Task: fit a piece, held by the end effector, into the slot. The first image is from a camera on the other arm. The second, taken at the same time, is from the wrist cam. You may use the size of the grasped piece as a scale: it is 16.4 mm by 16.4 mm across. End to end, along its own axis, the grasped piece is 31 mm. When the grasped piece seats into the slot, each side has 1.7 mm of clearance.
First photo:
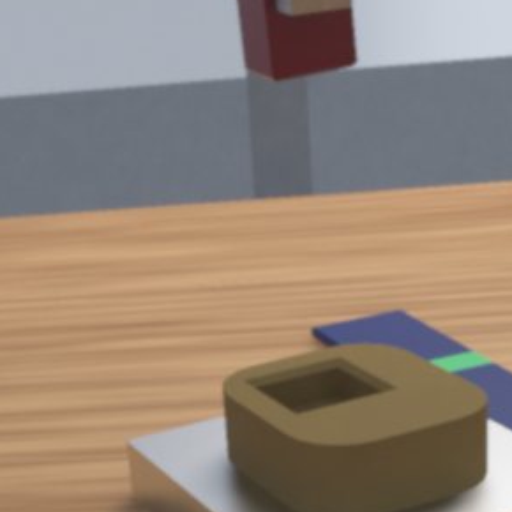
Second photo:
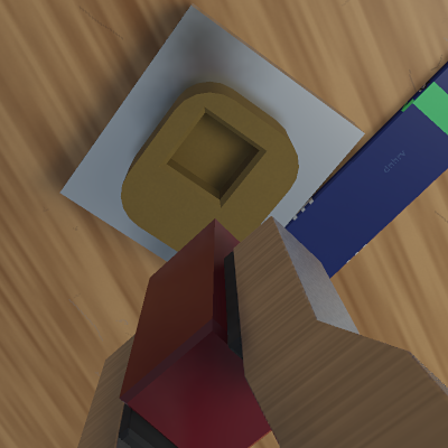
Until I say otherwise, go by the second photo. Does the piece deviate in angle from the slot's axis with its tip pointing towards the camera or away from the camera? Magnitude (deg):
3 degrees away
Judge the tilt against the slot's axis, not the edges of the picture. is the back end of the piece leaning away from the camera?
no
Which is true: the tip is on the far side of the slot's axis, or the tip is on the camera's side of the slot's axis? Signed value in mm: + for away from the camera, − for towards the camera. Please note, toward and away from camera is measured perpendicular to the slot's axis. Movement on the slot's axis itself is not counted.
-0.5
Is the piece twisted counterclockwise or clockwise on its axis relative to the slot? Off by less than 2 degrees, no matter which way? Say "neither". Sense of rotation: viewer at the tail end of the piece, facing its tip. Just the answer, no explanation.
Clockwise
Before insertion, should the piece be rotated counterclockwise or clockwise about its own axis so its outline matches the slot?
Counterclockwise
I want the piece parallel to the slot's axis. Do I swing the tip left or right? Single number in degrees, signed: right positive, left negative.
-1
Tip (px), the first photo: [300, 69]
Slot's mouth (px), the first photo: [319, 384]
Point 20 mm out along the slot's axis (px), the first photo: [314, 289]
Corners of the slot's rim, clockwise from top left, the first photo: [252, 381], [337, 360], [387, 387], [299, 410]
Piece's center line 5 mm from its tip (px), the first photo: [297, 42]
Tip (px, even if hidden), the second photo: [214, 276]
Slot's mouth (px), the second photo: [212, 158]
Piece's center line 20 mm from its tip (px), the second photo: [213, 349]
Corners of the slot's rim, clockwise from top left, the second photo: [205, 113], [259, 152], [219, 201], [166, 165]
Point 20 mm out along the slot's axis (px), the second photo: [213, 185]
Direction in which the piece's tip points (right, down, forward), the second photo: [0.04, -0.24, 0.97]
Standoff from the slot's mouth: 62.8 mm
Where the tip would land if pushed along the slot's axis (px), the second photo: [212, 157]
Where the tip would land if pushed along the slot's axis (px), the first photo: [316, 384]
